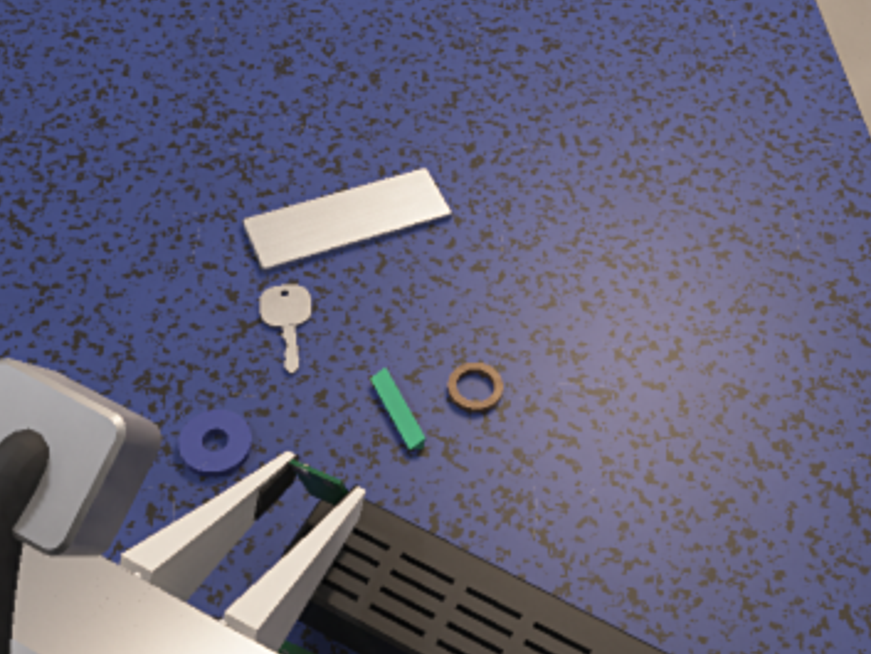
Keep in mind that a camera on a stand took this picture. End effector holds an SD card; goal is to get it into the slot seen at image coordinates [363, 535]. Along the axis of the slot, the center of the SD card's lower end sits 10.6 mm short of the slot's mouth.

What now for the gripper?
Tilt the SD card's top 14° right and 6° to the far side, pivoting on its bottom. Shift the SD card 11.2 mm right and 8.9 mm to the near side. Then push it straight in.

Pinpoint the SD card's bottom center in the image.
(335, 503)

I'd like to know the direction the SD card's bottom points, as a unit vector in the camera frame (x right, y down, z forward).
[0.17, 0.60, 0.78]

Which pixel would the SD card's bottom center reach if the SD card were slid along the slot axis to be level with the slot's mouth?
(335, 516)

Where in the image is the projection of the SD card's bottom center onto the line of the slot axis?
(363, 522)
